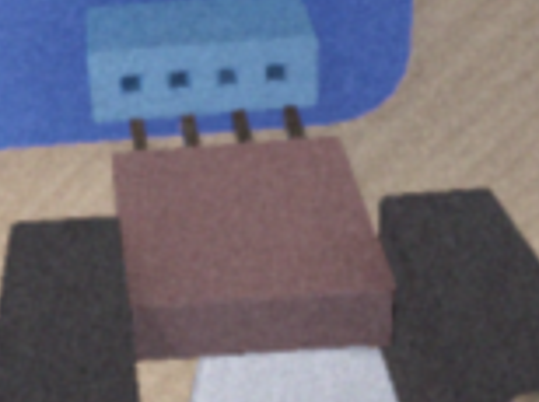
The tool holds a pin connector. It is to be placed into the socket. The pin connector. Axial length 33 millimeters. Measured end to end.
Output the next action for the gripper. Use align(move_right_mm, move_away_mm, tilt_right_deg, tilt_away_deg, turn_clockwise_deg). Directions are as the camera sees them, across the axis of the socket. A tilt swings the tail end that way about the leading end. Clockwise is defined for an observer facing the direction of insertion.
align(0.0, -0.1, 0, 0, 0)
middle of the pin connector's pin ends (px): (212, 117)
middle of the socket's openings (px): (203, 79)
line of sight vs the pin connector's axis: 31.9 degrees
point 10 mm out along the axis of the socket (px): (215, 129)
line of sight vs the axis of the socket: 30.4 degrees
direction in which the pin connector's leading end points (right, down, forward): [0.00, -0.50, 0.87]
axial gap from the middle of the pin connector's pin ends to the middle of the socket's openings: 7.6 mm
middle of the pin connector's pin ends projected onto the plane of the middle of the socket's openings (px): (203, 80)
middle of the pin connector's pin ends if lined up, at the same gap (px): (212, 116)
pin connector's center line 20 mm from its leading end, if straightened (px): (240, 233)
